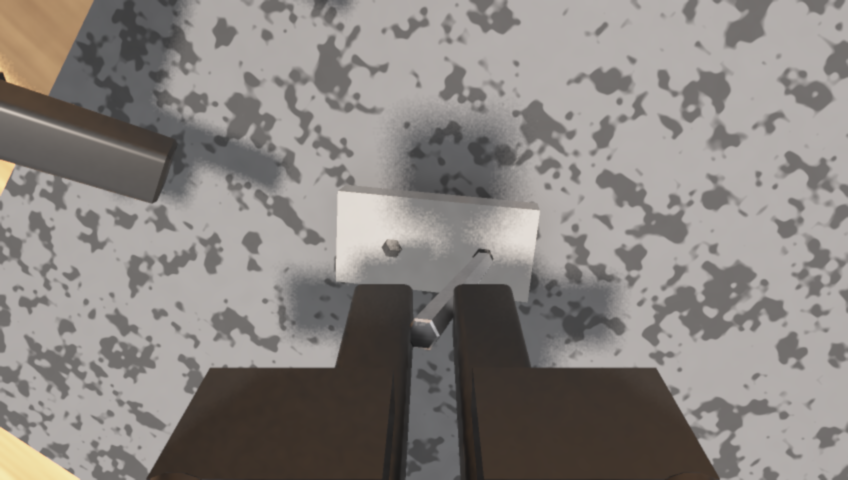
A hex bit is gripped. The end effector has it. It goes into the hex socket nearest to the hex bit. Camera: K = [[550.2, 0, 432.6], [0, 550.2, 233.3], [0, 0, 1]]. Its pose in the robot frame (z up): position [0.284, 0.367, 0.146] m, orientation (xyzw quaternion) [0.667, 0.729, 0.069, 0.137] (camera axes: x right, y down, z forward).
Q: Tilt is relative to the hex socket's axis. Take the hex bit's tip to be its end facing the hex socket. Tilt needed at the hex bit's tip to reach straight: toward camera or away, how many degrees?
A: Toward, 9.3°
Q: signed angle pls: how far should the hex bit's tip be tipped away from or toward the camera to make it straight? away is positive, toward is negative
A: -9.3°
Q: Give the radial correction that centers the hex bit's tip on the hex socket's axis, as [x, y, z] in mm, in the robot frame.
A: [2.7, 0.0, 0.0]
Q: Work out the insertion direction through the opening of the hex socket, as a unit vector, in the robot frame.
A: [0.00, 0.00, -1.00]
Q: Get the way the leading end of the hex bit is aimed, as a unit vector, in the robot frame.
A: [0.16, 0.13, -0.98]
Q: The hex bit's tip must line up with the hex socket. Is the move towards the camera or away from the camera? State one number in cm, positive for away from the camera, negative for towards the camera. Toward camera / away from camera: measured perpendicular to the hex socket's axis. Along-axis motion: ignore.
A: 0.3
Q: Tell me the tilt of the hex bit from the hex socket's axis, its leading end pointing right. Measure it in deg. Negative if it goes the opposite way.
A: 7.2
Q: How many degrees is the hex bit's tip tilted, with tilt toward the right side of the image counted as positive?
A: 7.2°
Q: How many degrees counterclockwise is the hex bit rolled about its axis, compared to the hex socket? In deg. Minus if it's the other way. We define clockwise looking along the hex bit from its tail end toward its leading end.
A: 3.8
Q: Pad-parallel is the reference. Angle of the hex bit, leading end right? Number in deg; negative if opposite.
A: 13.0
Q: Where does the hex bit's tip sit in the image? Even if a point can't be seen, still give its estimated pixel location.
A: (483, 261)
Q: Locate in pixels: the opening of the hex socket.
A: (483, 257)
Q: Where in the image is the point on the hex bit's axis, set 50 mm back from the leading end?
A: (439, 314)
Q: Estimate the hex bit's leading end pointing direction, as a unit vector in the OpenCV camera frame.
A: [0.23, -0.12, 0.97]
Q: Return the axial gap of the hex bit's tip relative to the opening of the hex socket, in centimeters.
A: 1.0 cm
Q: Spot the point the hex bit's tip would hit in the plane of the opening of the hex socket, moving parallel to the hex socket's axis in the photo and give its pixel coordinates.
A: (484, 248)
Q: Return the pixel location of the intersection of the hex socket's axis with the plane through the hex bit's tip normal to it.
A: (482, 271)
